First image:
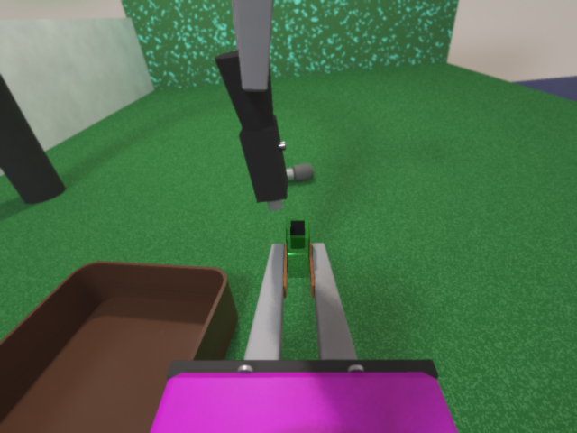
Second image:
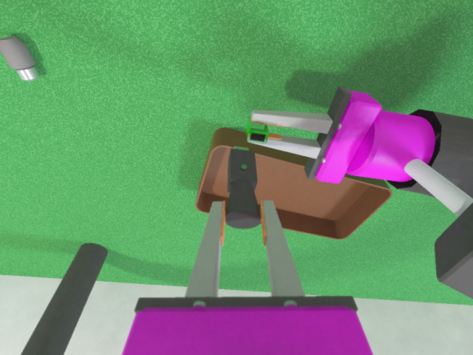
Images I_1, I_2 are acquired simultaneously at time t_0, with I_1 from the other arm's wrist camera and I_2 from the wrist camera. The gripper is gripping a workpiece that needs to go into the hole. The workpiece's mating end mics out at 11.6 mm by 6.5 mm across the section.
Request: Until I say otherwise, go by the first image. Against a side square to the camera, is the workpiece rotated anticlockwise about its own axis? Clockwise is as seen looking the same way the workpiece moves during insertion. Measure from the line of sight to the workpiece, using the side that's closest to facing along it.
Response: No

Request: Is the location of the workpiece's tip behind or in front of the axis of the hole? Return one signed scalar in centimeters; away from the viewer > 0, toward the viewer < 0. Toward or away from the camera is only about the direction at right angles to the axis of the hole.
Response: +1.28

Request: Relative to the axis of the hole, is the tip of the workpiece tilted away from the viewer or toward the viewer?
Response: Away

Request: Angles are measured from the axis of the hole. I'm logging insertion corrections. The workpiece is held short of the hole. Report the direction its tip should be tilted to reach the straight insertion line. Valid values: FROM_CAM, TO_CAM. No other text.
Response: TO_CAM

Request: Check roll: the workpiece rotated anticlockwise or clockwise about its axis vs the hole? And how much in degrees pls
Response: 1 degree clockwise

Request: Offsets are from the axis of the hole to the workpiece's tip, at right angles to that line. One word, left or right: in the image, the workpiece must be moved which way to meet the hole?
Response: right

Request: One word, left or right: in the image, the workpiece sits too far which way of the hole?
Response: left

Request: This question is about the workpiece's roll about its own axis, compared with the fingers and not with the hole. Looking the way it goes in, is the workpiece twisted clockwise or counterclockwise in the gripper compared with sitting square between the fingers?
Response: It's twisted clockwise in the gripper.
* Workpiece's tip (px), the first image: (276, 204)
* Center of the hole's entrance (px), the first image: (297, 227)
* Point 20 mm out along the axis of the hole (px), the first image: (296, 191)
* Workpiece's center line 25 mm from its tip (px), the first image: (266, 158)
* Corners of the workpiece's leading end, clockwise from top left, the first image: (271, 198), (282, 197), (281, 209), (269, 211)
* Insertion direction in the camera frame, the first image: [0.03, 0.83, 0.56]
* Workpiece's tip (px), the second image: (240, 149)
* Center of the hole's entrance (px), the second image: (257, 137)
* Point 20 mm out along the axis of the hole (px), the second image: (259, 150)
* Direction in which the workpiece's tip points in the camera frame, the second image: [-0.01, -0.72, 0.70]
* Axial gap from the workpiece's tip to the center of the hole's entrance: 0.59 cm
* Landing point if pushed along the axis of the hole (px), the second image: (240, 146)
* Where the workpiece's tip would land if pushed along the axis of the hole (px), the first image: (277, 213)

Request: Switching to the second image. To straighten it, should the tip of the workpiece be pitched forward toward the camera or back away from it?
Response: The tip should be pitched back away from the camera.

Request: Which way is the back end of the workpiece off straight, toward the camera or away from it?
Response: Away from the camera, by 8°.
